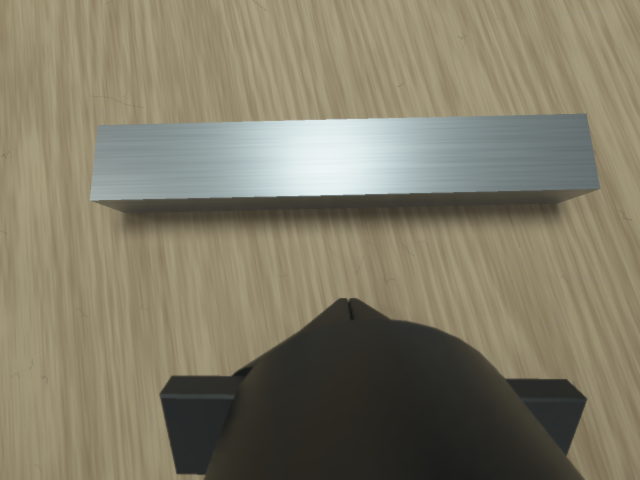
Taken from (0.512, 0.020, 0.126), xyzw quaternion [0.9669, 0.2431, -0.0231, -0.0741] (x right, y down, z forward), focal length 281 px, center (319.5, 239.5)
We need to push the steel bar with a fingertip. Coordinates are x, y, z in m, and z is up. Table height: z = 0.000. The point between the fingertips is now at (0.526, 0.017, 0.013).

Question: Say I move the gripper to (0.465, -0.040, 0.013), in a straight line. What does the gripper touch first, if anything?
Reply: Nothing

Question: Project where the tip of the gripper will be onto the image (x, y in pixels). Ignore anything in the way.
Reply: (137, 365)

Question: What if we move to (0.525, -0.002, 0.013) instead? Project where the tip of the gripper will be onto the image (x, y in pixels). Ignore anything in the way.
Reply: (324, 351)

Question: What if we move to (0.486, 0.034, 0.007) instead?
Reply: (283, 226)
